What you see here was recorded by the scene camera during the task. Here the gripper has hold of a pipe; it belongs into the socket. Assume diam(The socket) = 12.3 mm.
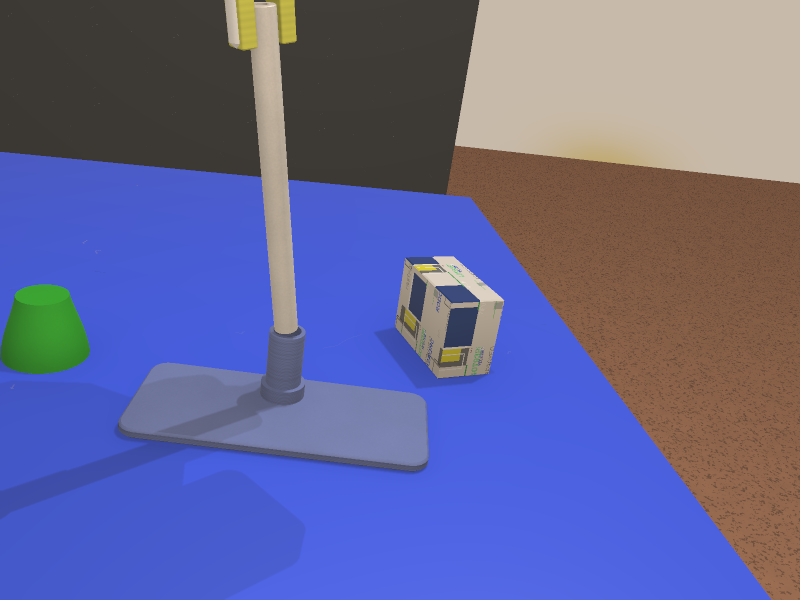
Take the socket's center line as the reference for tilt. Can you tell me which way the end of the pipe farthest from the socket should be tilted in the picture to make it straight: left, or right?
Right
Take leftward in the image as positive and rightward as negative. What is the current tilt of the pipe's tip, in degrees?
-8°
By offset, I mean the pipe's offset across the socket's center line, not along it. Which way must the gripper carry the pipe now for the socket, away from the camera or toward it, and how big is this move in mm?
Away from the camera, 4.7 mm.
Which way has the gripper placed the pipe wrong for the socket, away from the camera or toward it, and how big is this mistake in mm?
Toward the camera, 4.7 mm.
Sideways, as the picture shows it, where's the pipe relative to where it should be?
Too far left
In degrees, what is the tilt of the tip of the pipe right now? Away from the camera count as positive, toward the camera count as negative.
+6°
